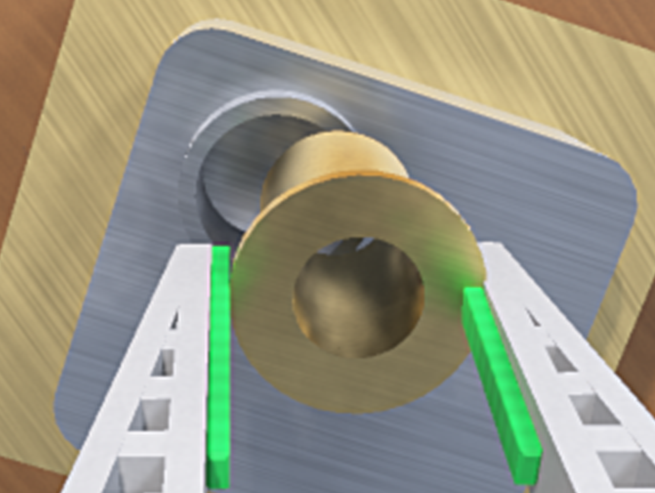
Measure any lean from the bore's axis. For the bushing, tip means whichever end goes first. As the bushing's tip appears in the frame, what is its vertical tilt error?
Tip tilted up

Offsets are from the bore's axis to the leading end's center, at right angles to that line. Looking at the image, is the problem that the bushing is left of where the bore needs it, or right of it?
It's right of it.

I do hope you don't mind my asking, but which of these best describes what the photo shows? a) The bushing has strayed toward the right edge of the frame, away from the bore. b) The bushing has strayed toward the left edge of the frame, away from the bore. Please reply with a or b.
a
